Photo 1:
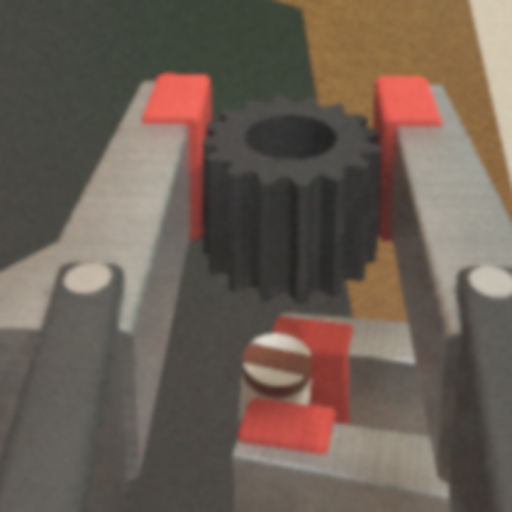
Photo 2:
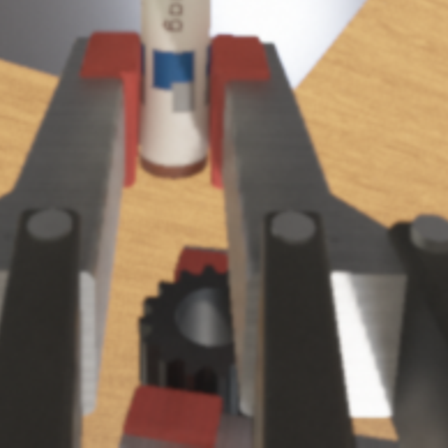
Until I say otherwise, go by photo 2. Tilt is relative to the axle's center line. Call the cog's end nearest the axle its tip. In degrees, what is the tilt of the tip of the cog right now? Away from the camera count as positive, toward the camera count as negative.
-3°

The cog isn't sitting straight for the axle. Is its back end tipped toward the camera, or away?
Away

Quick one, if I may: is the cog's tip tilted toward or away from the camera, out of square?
Toward

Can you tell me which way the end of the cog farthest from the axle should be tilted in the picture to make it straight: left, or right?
Left

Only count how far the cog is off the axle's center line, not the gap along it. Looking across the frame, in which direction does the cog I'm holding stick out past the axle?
To the right.

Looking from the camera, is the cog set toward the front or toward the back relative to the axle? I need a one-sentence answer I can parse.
It is set toward the front.
